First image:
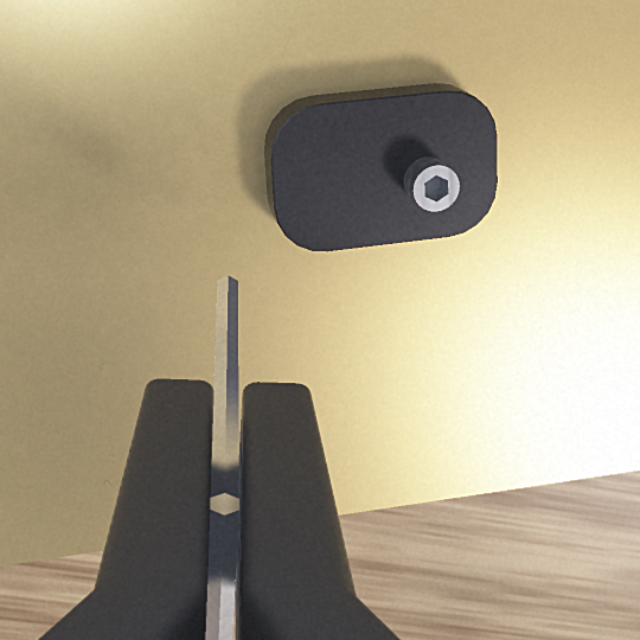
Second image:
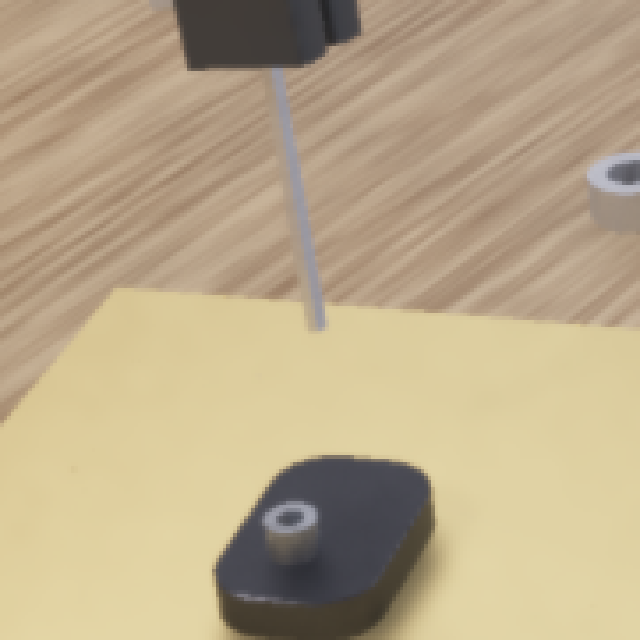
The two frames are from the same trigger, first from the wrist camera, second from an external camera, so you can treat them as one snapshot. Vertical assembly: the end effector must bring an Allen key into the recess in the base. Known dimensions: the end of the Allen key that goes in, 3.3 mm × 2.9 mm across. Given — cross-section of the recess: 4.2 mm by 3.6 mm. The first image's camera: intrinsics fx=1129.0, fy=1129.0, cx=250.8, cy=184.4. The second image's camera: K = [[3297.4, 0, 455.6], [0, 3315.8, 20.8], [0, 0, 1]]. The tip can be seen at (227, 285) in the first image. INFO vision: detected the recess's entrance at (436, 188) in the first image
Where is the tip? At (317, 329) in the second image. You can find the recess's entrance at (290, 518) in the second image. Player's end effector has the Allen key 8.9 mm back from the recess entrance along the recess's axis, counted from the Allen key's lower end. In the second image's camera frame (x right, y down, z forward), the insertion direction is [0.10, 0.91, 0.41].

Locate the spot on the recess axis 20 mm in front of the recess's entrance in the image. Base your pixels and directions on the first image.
(484, 230)

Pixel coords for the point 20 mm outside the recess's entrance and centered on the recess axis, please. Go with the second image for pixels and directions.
(271, 386)

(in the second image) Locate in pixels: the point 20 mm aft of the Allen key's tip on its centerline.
(293, 193)

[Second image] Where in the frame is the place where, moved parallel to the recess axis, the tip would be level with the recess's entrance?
(324, 384)

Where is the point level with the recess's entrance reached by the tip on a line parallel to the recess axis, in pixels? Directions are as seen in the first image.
(219, 263)

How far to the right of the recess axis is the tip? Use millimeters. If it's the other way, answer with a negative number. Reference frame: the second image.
7.1

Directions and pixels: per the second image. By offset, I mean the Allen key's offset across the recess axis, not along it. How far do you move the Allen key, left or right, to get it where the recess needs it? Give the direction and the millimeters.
7.1 mm left

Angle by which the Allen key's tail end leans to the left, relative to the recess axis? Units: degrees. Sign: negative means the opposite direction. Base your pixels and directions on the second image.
2

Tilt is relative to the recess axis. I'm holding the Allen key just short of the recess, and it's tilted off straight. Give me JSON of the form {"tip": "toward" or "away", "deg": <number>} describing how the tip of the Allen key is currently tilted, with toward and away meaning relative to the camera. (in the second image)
{"tip": "toward", "deg": 11}

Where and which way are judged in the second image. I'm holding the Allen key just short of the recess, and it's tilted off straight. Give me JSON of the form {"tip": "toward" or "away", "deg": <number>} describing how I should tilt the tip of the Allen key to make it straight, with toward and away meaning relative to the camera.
{"tip": "away", "deg": 11}

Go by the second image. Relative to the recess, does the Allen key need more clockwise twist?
No.

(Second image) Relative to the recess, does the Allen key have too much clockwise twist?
Yes.

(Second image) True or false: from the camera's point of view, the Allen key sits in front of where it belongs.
False

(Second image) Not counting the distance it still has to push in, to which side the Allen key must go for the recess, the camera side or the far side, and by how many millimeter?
To the camera side, 33.2 mm.
